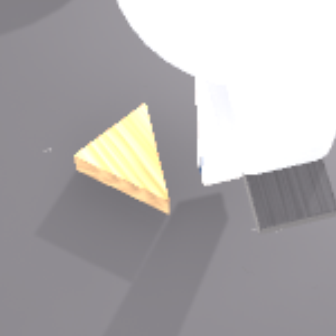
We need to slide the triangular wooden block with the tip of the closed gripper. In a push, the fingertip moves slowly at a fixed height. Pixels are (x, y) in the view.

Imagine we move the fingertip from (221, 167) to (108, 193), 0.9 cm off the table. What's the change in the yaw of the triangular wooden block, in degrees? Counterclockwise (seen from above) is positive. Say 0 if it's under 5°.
-68

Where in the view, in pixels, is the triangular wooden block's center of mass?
(129, 159)
